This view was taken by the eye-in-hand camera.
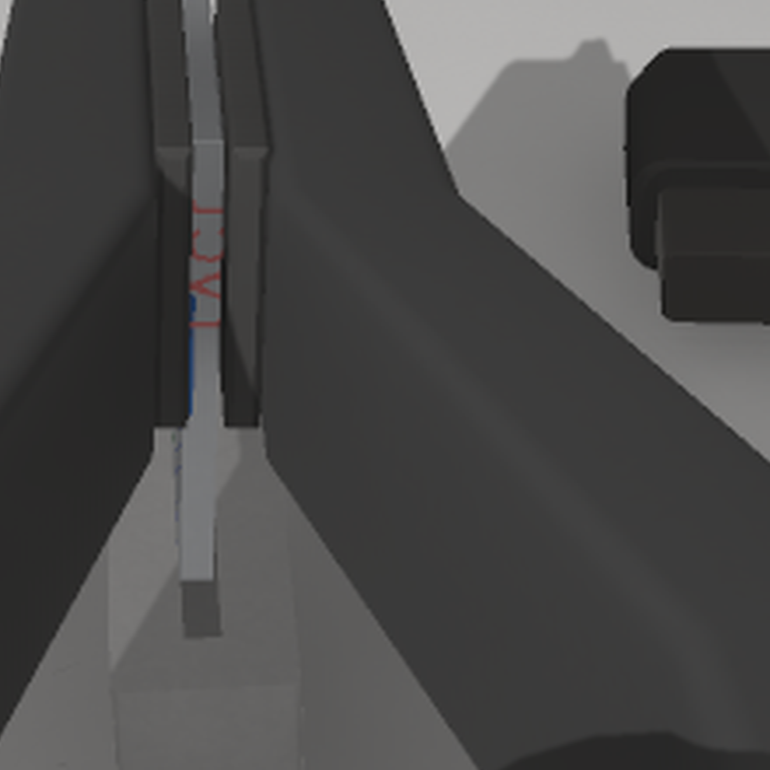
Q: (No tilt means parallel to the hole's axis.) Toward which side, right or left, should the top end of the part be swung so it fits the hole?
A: left
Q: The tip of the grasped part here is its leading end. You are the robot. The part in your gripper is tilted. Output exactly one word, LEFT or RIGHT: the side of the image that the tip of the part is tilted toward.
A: LEFT
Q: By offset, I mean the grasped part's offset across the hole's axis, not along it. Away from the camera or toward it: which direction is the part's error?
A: Toward the camera.
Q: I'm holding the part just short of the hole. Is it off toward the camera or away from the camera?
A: It's off toward the camera.
